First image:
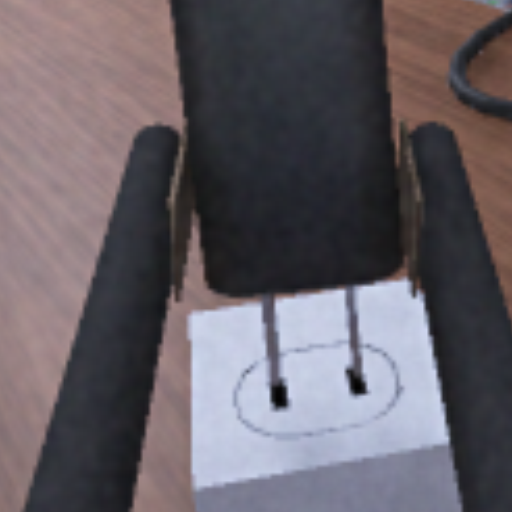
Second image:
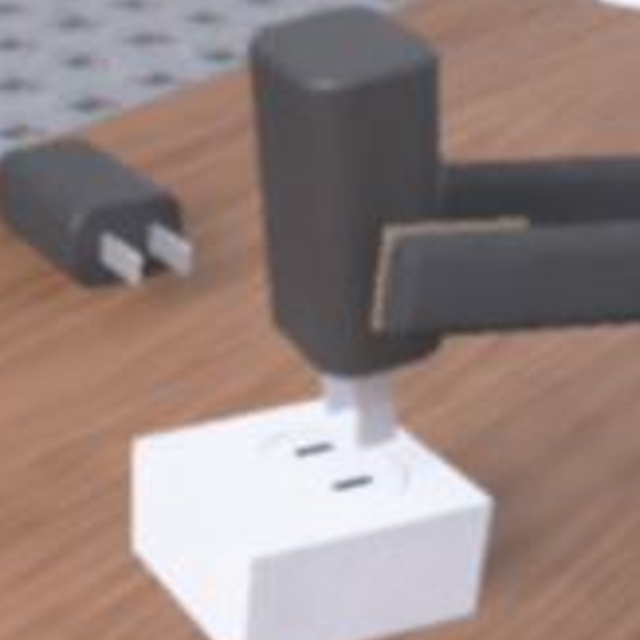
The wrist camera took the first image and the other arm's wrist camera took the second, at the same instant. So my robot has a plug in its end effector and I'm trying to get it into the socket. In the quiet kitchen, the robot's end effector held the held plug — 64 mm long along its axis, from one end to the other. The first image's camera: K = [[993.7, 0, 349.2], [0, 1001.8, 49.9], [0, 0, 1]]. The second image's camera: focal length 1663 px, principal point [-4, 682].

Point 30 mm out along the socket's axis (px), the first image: [300, 223]
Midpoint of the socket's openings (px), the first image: [317, 387]
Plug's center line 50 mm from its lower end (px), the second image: [345, 137]
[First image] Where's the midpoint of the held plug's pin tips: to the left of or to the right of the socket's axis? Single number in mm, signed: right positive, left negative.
0.1
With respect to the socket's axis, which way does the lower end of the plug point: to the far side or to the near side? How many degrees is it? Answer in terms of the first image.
Near side, 9°
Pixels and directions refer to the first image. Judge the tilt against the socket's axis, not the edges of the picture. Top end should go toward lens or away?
toward
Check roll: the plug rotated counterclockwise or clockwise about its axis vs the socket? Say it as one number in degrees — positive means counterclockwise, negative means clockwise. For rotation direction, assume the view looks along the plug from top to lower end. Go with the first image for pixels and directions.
-6
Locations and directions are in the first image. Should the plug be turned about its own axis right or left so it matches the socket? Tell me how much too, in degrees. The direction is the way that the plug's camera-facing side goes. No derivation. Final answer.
Right, 6°
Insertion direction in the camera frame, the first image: [0.08, 0.94, 0.34]
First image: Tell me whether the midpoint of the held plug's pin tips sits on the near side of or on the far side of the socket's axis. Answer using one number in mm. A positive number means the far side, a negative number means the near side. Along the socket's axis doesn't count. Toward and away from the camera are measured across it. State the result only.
-4.4
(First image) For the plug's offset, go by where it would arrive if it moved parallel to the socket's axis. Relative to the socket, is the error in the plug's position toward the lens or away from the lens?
Toward the lens
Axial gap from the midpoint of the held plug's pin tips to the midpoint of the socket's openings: 6.4 mm
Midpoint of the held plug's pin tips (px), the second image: [359, 427]
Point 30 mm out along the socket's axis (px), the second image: [349, 298]
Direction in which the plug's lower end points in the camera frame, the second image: [0.18, 0.76, 0.62]
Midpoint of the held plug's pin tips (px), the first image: [316, 371]
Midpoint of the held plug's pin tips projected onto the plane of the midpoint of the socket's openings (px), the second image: [356, 461]
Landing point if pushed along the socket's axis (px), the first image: [320, 405]
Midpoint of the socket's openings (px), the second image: [332, 466]
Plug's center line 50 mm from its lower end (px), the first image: [283, 55]
